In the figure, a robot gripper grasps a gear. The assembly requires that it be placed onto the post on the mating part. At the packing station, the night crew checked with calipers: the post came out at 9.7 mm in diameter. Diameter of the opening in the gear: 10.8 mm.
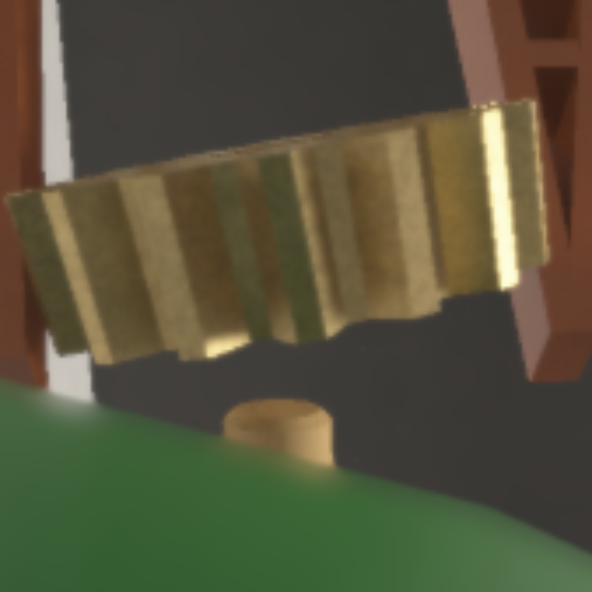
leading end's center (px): (302, 292)
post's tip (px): (276, 409)
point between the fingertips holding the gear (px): (298, 370)
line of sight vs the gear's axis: 81°
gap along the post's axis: 10.1 mm
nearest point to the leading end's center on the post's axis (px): (271, 290)
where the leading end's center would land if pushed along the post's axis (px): (306, 411)
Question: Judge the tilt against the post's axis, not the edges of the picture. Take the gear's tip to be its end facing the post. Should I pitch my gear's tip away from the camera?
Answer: No.
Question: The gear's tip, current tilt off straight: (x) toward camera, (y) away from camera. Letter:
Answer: y
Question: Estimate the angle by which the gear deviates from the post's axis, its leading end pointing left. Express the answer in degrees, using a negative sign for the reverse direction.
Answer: -10
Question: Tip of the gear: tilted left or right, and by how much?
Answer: Right by 10°
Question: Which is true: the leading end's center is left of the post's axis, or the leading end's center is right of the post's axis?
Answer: right
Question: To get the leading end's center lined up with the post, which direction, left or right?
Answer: left
